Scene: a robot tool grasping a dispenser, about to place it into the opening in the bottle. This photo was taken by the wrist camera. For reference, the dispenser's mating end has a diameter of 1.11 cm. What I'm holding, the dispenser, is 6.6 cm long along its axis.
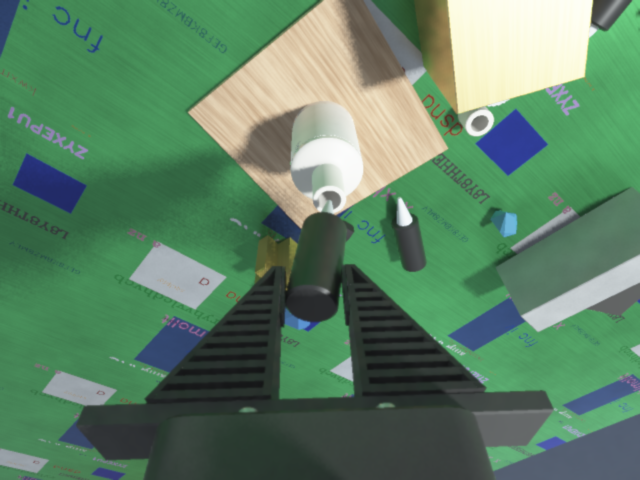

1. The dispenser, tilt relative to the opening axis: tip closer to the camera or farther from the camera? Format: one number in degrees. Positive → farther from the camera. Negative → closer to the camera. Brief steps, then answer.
Tip at (329, 202)
50 mm back along its center line: (316, 274)
If it were straight, that would be at (335, 275)
The difference has a component of 1.4 px closer to the camera
At about 1.85 px/mm, that's 1.4 / 1.85 = 0.8 mm
Its tail end leans asin(0.8 / 50) = 1° that way, so its tip points farther from the camera
Final answer: 1
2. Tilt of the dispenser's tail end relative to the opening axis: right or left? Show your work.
Tip at (329, 202)
50 mm back along its center line: (316, 274)
If it were straight, that would be at (335, 275)
The difference has a component of 19.0 px left
At about 2.59 px/mm, that's 19.0 / 2.59 = 7.3 mm
Its tail end leans asin(7.3 / 50) = 8° that way, so its tip points right
Final answer: Left
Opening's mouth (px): (329, 200)
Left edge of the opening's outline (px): (317, 201)
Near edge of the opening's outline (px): (328, 190)
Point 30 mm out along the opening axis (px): (332, 240)
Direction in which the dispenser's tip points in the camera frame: [0.12, -0.63, 0.76]
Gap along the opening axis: 1.3 mm
